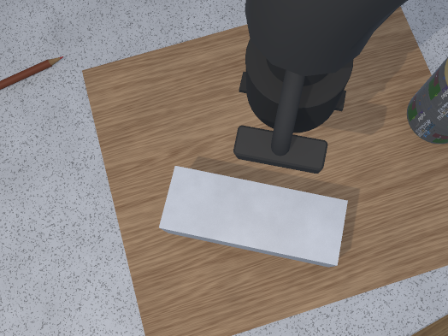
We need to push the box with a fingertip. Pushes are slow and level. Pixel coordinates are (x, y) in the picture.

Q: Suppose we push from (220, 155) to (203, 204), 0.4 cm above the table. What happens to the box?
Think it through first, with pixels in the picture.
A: In the picture, it goes mostly down.
The center of mass is at (253, 217).
The push's line passes left of the center of mass.
Pushing down, left of the center of mass, turns it counterclockwise.
Answer: It slides, and turns counterclockwise by about 15° (seen from above).
